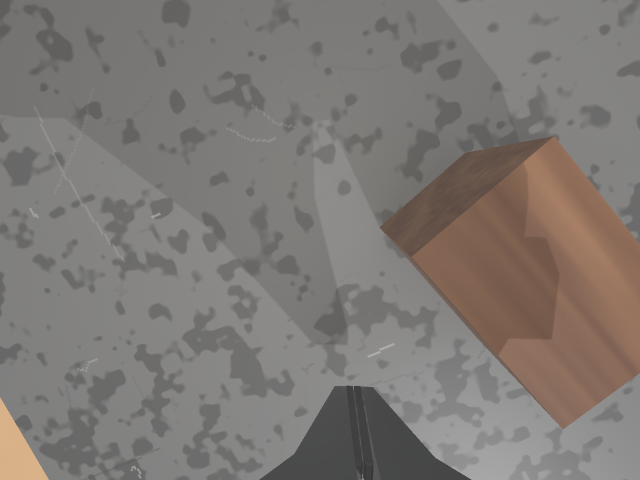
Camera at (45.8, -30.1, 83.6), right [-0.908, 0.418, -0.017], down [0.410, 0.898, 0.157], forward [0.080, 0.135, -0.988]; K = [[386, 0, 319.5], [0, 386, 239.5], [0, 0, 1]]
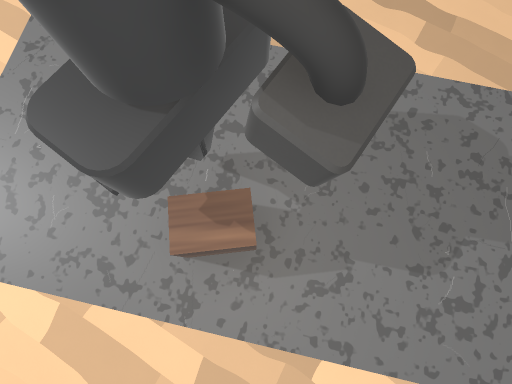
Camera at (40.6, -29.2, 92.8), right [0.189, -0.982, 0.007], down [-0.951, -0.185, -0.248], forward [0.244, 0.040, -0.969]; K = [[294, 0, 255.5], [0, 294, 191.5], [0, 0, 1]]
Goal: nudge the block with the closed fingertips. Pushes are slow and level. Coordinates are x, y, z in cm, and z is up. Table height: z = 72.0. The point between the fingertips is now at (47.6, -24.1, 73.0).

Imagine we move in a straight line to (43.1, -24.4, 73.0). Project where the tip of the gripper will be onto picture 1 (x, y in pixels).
(494, 324)

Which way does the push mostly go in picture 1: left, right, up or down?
right

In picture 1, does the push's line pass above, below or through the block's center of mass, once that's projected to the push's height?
Below it

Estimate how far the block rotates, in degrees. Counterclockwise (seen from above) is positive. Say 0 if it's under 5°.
33

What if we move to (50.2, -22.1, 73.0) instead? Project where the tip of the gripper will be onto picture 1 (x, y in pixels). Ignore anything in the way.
(303, 478)

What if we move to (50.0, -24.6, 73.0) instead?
(273, 407)
